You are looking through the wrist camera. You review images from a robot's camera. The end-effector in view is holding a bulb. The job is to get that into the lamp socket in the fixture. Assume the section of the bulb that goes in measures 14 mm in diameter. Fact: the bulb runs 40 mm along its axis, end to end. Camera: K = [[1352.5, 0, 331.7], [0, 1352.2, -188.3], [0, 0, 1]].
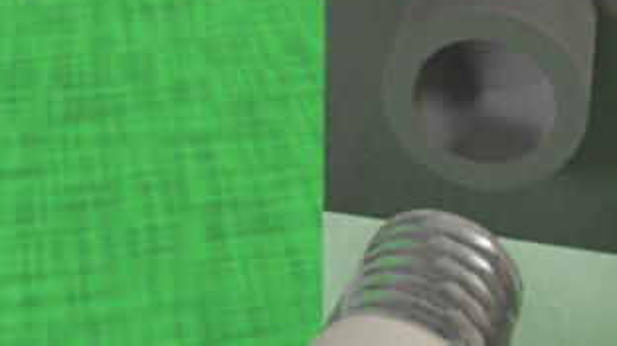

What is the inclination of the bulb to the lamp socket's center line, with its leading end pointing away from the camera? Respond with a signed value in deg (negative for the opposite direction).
-1
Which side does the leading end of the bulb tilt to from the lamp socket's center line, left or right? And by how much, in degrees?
8° right
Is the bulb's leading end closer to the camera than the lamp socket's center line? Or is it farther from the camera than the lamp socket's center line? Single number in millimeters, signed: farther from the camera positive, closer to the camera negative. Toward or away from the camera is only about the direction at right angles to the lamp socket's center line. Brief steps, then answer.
Leading end at x=445, y=275, lamp socket at x=483, y=102
Gap along the axis ≈ 26.6 mm
Pushed straight in, it lands at x=482, y=103
Its miss has a component of 0.9 px farther from the camera
Scale that way ≈ 8.37 px/mm
Offset = 0.9 / 8.37 = 0.1 mm
Answer: 0.1
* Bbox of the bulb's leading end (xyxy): [370, 207, 523, 341]
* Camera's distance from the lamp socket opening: 14.2 cm
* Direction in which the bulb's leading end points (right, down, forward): [0.35, -0.34, 0.87]
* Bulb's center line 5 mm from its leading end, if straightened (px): x=436, y=316
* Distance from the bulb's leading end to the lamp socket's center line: 0.1 mm
